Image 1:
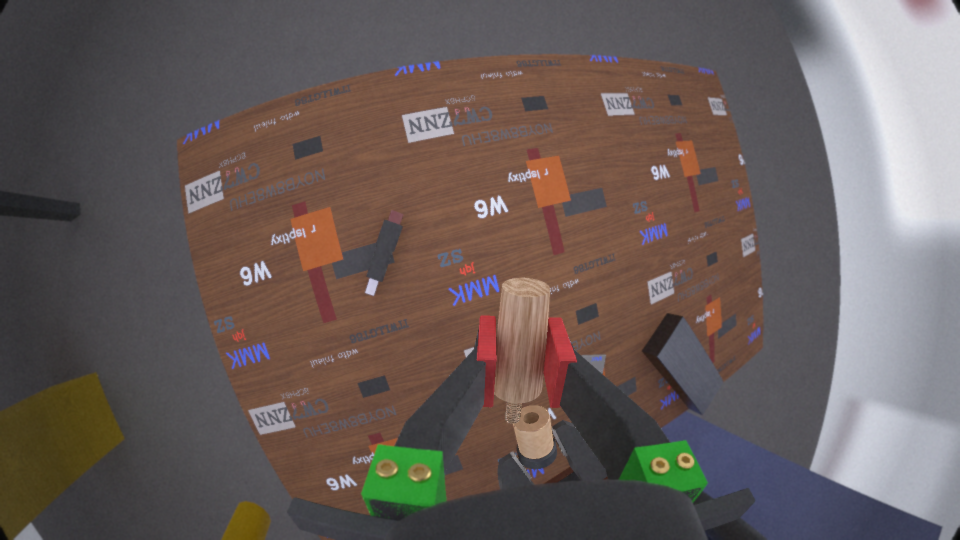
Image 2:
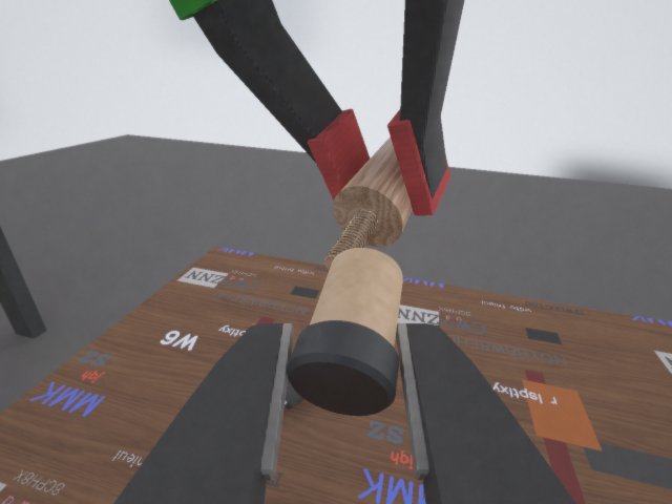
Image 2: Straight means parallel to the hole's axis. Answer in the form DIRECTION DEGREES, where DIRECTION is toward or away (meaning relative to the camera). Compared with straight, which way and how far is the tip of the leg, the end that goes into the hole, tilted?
away 7
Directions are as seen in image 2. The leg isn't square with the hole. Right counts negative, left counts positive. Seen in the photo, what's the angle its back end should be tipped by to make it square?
12°
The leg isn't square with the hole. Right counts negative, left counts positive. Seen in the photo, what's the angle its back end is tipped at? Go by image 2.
-12°
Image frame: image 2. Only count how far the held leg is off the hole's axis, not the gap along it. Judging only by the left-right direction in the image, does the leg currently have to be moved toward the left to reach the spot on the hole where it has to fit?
No
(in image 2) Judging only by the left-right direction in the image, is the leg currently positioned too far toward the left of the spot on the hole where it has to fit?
Yes
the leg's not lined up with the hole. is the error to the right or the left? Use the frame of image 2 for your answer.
to the left
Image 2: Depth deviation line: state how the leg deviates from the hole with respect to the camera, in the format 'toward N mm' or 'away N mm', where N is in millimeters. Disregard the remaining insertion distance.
away 4 mm
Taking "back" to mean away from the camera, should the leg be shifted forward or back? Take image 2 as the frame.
forward
